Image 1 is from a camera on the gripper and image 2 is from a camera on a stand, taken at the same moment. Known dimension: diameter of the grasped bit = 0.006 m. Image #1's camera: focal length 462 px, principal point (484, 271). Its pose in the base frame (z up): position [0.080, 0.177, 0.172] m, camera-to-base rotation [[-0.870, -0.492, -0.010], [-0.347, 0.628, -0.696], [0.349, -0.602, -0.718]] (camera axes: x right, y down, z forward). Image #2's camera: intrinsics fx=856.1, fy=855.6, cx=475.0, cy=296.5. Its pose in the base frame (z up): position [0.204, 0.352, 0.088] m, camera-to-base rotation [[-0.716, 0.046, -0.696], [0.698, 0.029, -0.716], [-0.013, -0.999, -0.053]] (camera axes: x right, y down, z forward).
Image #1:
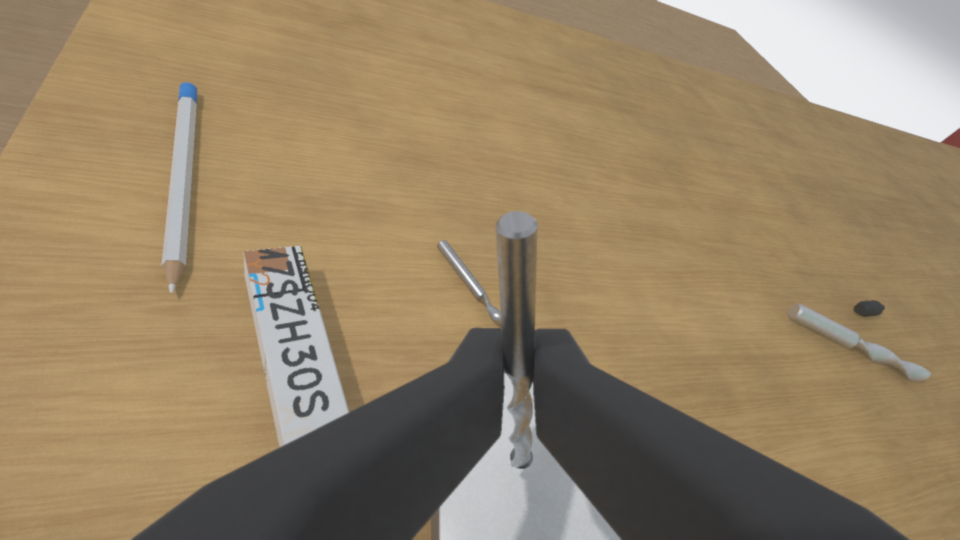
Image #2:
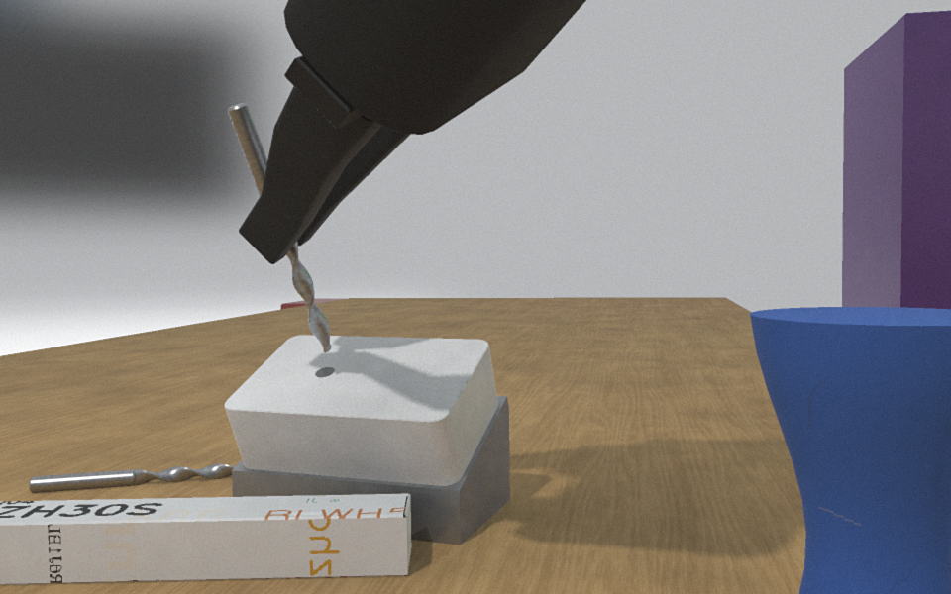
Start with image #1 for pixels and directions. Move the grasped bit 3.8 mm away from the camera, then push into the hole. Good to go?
No. Tilt the grasped bit's back end 7 degrees towards the camera, pivoting on its leading end. Then make that move, and push it straight in.
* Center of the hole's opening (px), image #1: (521, 457)
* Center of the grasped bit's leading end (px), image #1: (520, 460)
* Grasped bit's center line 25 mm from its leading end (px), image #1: (519, 414)
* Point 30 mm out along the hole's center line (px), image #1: (522, 418)
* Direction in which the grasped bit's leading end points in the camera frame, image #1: [0.06, 0.71, 0.70]
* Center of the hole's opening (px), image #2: (324, 372)
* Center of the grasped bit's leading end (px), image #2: (327, 348)
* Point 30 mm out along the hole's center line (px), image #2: (303, 291)
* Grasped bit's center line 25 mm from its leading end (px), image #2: (301, 279)
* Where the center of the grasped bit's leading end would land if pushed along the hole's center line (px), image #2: (333, 373)
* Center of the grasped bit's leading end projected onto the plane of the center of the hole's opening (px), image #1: (520, 470)
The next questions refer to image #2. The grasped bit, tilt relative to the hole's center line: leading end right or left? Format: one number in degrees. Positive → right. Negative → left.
+5
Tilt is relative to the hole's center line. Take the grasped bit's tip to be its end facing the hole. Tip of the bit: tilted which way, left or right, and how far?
5° to the right
